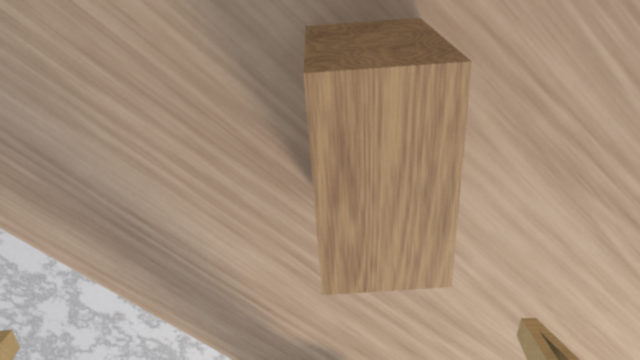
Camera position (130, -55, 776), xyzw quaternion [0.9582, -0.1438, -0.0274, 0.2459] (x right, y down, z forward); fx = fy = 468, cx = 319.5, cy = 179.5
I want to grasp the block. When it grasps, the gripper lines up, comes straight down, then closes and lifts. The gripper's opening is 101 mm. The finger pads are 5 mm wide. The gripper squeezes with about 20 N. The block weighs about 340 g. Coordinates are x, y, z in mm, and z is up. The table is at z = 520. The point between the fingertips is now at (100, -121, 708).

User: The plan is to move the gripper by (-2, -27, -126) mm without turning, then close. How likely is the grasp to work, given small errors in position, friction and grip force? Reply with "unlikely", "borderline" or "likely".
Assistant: unlikely

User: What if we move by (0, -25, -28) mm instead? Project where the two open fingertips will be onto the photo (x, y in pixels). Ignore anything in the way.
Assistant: (125, 320) and (489, 312)

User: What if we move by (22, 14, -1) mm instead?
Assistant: (81, 253) and (629, 241)

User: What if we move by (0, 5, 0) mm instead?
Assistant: (1, 321) and (516, 309)

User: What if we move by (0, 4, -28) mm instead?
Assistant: (69, 240) and (473, 231)

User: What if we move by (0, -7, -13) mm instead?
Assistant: (65, 316) and (500, 306)
